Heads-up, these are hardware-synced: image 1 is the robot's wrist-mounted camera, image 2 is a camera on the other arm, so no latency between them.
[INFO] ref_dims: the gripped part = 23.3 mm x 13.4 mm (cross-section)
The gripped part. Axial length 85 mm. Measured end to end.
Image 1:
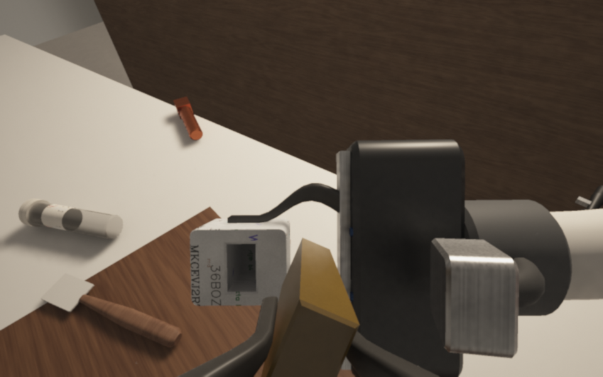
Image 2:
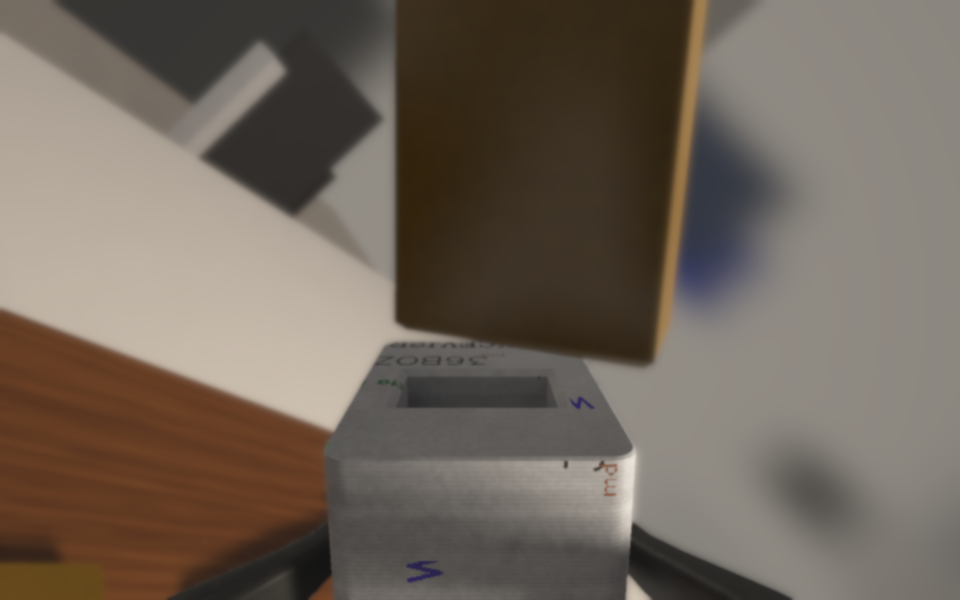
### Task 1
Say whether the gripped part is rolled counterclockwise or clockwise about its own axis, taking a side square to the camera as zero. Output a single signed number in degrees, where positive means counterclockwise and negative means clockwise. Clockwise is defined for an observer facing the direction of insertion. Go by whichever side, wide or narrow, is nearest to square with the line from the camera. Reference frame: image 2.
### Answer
-17
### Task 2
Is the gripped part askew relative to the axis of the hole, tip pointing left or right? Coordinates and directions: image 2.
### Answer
left
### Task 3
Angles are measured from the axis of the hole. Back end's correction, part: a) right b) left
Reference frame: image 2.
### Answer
b
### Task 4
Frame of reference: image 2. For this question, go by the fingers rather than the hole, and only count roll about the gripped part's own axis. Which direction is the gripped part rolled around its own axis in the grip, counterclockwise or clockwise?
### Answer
clockwise
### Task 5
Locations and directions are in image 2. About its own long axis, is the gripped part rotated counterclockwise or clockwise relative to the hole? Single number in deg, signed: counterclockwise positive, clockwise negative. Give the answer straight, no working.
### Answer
-24
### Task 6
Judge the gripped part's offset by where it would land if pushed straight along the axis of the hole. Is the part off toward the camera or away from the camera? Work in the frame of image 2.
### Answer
toward the camera
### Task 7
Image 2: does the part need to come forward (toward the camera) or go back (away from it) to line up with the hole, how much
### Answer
back, 32.8 mm
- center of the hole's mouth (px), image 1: (241, 268)
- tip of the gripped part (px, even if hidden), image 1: (305, 266)
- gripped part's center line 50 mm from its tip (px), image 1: (306, 305)
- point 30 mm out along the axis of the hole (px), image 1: (227, 288)
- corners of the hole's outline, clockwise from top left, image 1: (225, 244), (255, 244), (256, 292), (226, 292)
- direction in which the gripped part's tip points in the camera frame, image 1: [0.01, -0.01, 1.00]
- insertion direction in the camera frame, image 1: [0.01, -0.04, 1.00]
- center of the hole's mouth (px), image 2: (477, 386)
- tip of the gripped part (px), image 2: (535, 331)
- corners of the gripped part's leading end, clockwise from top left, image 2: (406, 329), (460, 305), (659, 333), (643, 368)
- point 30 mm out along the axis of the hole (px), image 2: (476, 199)
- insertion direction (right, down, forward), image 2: [0.00, 0.98, 0.21]
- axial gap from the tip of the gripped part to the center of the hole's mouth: 18.6 mm
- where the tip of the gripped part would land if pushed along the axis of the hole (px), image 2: (531, 504)
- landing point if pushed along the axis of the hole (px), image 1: (305, 256)
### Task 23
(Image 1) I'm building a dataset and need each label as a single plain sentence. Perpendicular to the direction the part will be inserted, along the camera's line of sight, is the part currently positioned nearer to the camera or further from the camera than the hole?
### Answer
It is positioned nearer to the camera.
